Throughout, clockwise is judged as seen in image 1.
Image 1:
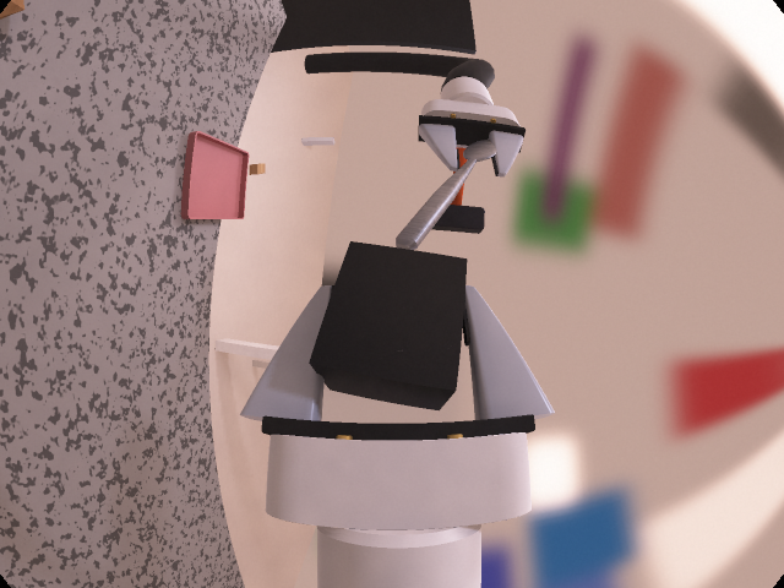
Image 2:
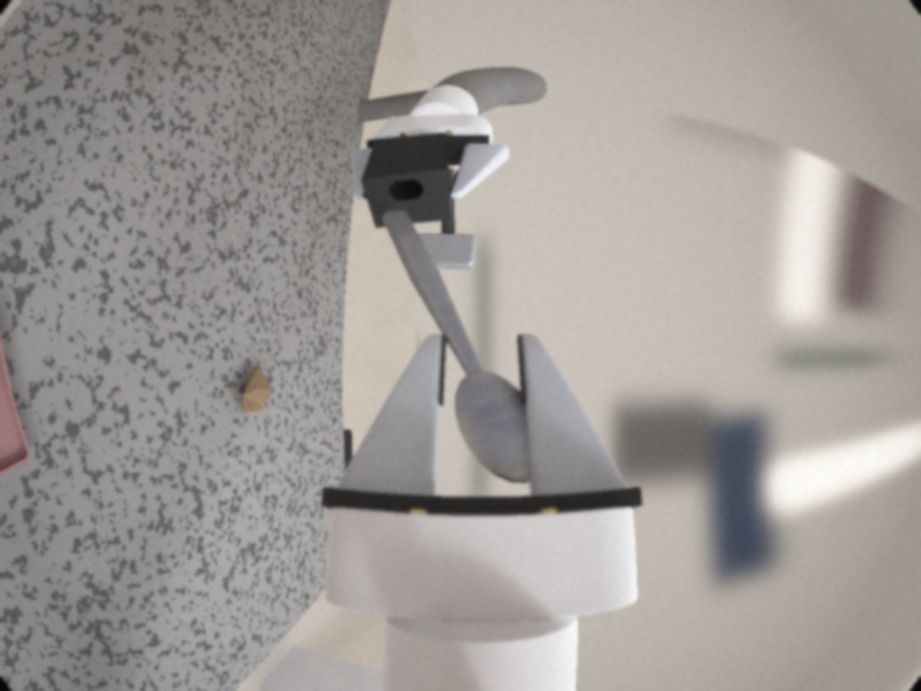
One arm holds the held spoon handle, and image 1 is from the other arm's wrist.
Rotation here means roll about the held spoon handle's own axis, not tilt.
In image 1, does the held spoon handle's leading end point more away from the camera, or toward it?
toward
